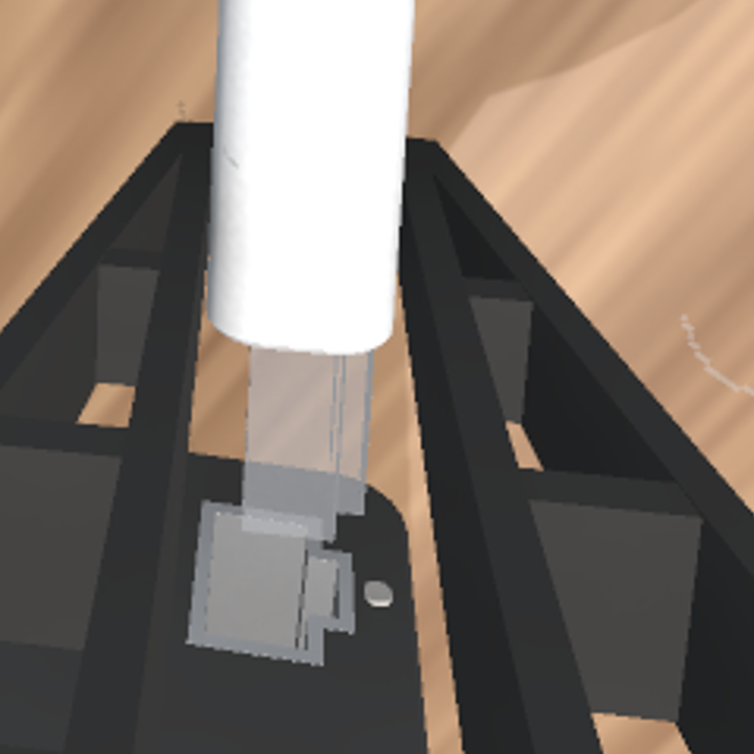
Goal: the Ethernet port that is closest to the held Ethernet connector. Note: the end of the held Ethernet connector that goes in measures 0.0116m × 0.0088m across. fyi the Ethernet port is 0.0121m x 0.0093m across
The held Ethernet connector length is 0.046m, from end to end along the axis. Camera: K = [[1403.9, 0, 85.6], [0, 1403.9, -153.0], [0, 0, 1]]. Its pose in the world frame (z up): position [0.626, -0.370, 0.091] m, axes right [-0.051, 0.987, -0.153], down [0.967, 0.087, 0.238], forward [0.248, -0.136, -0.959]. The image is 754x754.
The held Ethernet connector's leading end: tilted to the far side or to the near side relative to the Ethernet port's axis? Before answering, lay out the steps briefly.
If it were straight, the held Ethernet connector would be seen about 52° from end-on
It's seen about 56° from end-on
Its tail end leans 56 - 52 = 4° to the far side, so its leading end points to the near side
Answer: near side
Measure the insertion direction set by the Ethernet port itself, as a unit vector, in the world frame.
[1.00, 0.00, 0.00]
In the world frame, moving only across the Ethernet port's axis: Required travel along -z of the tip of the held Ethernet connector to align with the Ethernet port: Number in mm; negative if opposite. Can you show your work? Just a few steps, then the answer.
Move right ≈ -1.5 mm, along [0.00, 1.00, 0.04]
Move to the far side ≈ -5.2 mm, along [0.00, 0.04, -1.00]
z: -1.5 × 0.04 + -5.2 × -1.0 = 5.1 mm
Answer: -5.1
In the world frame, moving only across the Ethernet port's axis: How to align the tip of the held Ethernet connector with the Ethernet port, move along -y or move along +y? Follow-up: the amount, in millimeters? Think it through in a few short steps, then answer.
Move right ≈ -1.5 mm, along [0.00, 1.00, 0.04]
Move to the far side ≈ -5.2 mm, along [0.00, 0.04, -1.00]
y: -1.5 × 1.0 + -5.2 × 0.04 = -1.7 mm
Answer: -y, 1.7 mm
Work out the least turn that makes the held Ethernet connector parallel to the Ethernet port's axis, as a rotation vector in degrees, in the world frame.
[0, 4, -2]
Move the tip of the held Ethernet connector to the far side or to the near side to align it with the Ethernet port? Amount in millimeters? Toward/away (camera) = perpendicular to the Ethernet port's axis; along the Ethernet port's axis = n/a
near side, 5.2 mm
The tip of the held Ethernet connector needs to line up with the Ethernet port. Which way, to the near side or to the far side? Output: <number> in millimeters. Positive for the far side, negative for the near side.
-5.2
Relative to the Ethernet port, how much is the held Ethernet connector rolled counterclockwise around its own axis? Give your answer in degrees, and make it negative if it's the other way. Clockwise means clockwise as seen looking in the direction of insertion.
1
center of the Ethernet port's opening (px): (258, 577)
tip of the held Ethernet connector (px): (287, 488)
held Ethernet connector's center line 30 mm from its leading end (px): (308, 112)
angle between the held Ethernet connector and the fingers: 91°
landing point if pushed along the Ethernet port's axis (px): (283, 531)
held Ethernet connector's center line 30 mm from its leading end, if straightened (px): (324, 124)
